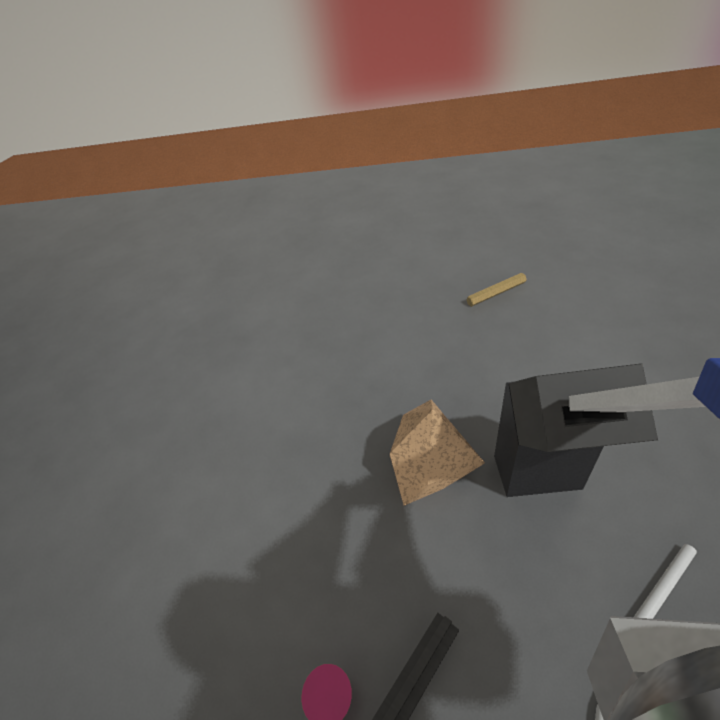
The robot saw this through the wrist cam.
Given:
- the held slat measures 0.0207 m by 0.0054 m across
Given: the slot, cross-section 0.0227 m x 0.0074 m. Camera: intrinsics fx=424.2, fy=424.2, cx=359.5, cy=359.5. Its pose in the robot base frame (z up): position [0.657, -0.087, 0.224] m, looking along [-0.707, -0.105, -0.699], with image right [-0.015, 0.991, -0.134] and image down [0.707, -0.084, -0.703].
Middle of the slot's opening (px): (593,412)
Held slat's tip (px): (595,404)
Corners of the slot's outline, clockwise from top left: (562,406), (622,399), (625,418), (565,425)
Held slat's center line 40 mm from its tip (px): (675,395)
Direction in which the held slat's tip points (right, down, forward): [-0.03, 0.16, 0.99]
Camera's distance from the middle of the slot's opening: 19.0 cm
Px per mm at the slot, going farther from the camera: 2.7
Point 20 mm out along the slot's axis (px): (621,412)
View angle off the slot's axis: 24°
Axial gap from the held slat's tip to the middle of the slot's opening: 2.8 mm
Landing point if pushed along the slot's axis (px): (592,404)
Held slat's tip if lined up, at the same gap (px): (597,412)
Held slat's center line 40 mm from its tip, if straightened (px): (660,401)
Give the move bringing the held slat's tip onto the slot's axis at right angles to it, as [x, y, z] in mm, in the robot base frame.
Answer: [2.6, 0.1, -2.0]
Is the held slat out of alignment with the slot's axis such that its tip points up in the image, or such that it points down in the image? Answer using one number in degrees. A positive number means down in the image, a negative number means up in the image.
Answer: 2
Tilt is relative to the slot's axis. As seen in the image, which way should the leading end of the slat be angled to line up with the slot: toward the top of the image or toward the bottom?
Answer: top
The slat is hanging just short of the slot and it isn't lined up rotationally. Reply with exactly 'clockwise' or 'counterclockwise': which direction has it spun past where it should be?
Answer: clockwise
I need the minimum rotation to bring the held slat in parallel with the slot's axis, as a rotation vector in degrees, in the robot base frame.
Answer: [5, 2, -4]
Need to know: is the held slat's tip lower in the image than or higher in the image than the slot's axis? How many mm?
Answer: Higher, 3.3 mm
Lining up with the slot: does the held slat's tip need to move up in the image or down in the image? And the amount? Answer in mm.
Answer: Down, 3.3 mm
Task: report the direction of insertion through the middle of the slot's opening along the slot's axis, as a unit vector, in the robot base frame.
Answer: [-0.61, -0.03, -0.79]
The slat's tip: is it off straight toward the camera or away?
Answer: Toward, by 6°.
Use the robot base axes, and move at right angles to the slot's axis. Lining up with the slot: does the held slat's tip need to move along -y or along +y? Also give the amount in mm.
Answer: +y, 0.1 mm
